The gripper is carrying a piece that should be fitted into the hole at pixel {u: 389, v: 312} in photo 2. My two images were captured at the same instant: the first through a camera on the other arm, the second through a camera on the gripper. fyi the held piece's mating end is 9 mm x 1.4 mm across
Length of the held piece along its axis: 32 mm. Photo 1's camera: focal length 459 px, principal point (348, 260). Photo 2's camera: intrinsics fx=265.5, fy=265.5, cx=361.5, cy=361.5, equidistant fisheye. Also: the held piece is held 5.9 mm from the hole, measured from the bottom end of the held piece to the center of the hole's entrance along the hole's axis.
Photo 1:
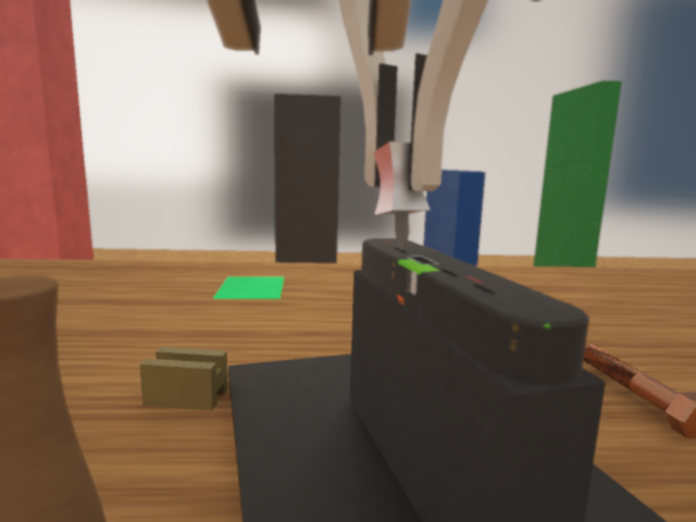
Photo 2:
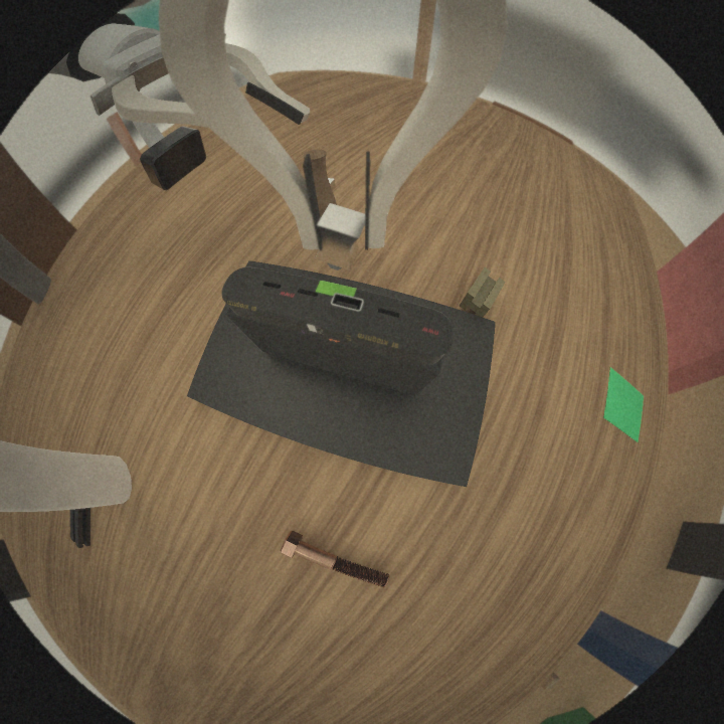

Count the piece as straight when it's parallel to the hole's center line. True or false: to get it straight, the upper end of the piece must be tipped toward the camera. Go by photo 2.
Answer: False

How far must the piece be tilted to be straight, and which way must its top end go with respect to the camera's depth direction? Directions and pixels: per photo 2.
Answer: 3 degrees, top end away from the camera
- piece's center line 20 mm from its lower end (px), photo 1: (400, 186)
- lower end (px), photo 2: (334, 268)

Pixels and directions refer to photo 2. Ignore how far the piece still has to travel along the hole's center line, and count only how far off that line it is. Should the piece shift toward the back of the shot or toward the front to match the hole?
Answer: Toward the front

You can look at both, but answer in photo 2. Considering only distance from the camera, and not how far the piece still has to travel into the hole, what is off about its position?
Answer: It is too far from the camera
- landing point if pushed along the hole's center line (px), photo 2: (335, 276)
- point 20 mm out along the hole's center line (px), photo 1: (403, 198)

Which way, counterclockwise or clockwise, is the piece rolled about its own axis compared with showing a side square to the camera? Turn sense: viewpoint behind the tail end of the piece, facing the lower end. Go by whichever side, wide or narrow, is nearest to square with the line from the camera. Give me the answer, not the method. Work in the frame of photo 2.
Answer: clockwise

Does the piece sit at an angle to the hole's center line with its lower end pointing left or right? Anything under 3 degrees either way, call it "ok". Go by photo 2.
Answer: left
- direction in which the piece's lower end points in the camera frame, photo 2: [-0.19, 0.24, 0.95]
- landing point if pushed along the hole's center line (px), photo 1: (401, 267)
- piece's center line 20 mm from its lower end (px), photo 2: (339, 240)
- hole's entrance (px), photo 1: (400, 250)
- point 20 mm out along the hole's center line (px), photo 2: (393, 287)

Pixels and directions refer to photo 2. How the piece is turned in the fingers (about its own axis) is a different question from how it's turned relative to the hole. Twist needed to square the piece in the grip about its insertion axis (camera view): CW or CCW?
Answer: CCW
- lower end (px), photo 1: (402, 249)

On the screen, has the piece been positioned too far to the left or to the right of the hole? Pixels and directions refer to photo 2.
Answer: It has been positioned too far to the left.

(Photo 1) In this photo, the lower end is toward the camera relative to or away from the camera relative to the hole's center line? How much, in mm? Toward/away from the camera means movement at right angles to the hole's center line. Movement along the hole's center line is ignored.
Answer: toward, 31.1 mm

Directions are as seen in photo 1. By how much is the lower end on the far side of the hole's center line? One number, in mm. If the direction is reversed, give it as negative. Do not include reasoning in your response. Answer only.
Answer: -31.1

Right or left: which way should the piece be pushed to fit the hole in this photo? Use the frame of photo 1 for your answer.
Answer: It should be pushed to the left.

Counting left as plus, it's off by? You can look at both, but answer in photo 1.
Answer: -0.6 mm
